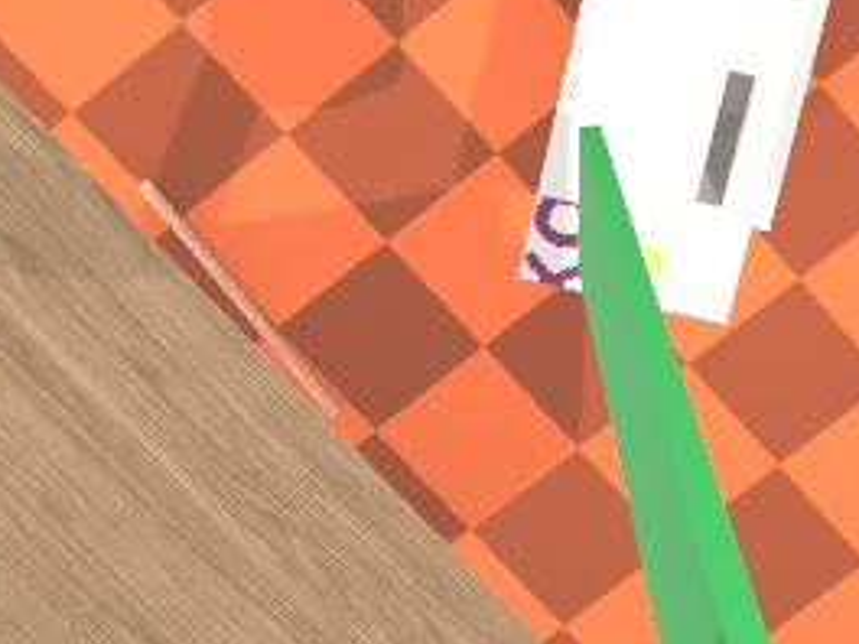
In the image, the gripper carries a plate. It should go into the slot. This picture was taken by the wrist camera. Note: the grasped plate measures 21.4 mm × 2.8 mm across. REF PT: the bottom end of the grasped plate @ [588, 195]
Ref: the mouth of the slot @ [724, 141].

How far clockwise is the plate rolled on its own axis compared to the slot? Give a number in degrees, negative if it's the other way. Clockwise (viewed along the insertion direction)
-11
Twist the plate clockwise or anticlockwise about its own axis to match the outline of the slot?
clockwise
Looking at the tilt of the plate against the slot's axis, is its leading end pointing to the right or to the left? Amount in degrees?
left, 21°
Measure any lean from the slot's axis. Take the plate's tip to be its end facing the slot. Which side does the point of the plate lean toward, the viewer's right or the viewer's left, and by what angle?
The viewer's left, 21°
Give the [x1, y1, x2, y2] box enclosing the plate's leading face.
[577, 123, 600, 266]
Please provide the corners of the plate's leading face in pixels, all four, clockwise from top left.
[579, 126], [600, 123], [597, 263], [577, 266]
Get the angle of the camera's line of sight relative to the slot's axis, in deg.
27°
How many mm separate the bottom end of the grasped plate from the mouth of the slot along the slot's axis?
19.3 mm
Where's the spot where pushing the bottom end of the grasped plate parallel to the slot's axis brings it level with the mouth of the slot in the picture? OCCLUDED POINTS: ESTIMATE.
[617, 133]
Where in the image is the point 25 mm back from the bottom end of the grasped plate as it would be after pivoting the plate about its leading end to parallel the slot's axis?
[535, 308]
